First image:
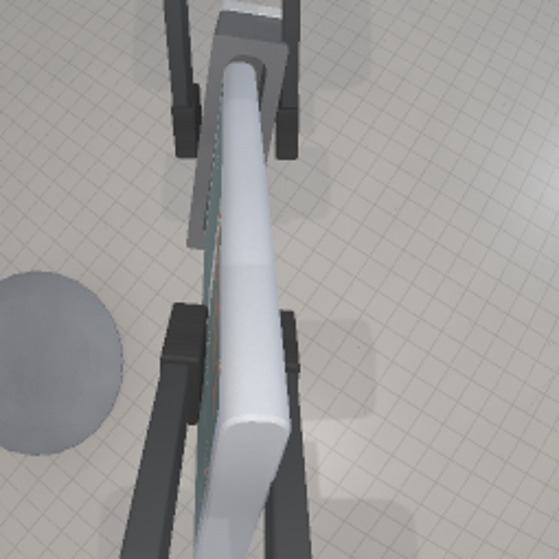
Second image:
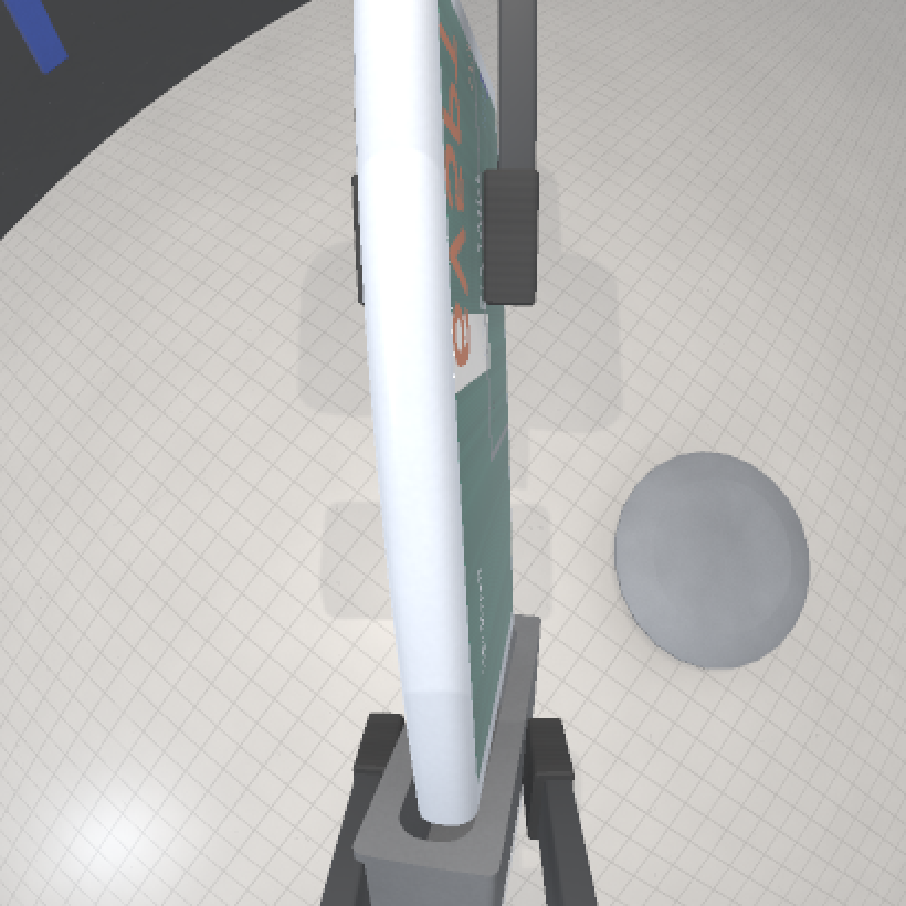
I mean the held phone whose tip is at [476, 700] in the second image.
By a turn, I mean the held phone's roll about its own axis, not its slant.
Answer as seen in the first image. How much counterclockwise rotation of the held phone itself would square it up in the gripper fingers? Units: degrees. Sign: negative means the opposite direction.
4
